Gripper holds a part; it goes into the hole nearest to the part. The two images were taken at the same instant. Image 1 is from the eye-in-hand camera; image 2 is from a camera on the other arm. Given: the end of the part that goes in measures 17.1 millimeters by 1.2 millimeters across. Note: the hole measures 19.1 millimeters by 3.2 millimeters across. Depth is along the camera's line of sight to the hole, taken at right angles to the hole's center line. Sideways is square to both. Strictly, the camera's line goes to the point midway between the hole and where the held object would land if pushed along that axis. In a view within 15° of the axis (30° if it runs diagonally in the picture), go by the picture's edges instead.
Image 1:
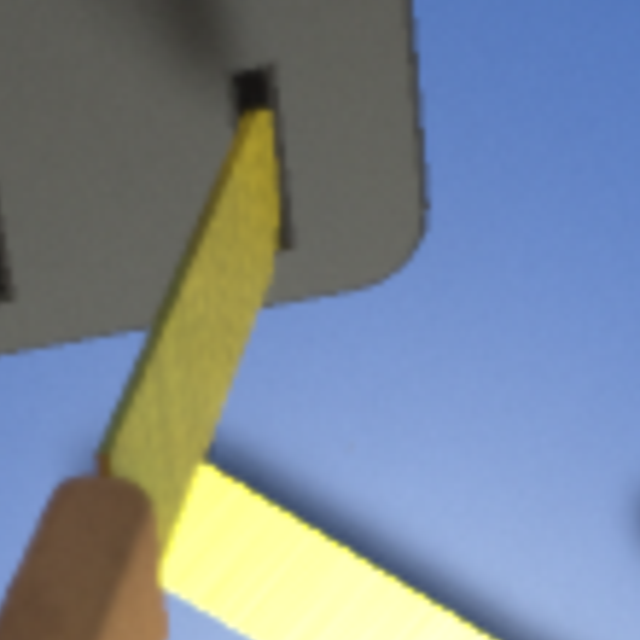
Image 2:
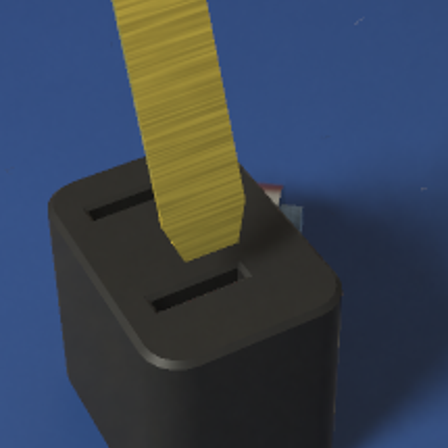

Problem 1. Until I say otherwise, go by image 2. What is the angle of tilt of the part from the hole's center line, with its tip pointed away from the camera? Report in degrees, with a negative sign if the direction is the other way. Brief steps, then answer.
If it were straight, the part would be seen about 46° from end-on
It's seen about 64° from end-on
Its rear end leans 64 - 46 = 18° further from the camera, so its tip points nearer to the camera
So: -18
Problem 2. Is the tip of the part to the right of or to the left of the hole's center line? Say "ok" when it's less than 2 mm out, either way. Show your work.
Tip at (211, 251), hole at (198, 286)
Gap along the axis ≈ 7.9 mm
Pushed straight in, it lands at (211, 281)
Its miss has a component of 13.6 px to the right
Scale that way ≈ 5.2 px/mm
Offset = 13.6 / 5.2 = 2.6 mm
So: Right
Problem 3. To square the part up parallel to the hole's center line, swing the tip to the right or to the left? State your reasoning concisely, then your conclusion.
Tip at (211, 251)
30 mm back along its center line: (181, 105)
If it were straight, that would be at (208, 128)
The difference has a component of 27.0 px to the left
At about 5.59 px/mm, that's 27.0 / 5.59 = 4.8 mm
Its rear end leans asin(4.8 / 30) = 9° that way, so its tip points to the right
So: Left
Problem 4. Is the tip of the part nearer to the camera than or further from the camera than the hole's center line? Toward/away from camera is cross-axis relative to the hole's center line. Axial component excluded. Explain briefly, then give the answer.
Image 2: tip at (211, 251), hole at (198, 286)
Image 1: tip at (271, 162), hole at (260, 160)
Let g be the gap along the axis, d the offset away from image 2's camera, and s the offset to the right in image 2
s ≈ 2.6 mm
In image 2 it looks 6.5 mm out along the axis: 0.7 g + 0.71 d - 0.01 s = 6.5
In image 1 it looks 0.7 mm out along the axis: 0.41 g - 0.65 d - 0.64 s = 0.7
Solving: g = 7.9 mm, d = 1.4 mm
So: Further
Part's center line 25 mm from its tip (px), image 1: (225, 276)
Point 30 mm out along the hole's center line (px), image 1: (321, 281)
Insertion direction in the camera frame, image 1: [-0.01, -0.47, 0.88]
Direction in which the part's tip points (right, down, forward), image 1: [0.33, -0.51, 0.80]
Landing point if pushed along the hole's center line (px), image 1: (257, 133)
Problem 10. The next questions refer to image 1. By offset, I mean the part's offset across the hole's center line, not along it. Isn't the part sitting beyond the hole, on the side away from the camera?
No
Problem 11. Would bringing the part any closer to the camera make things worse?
Yes
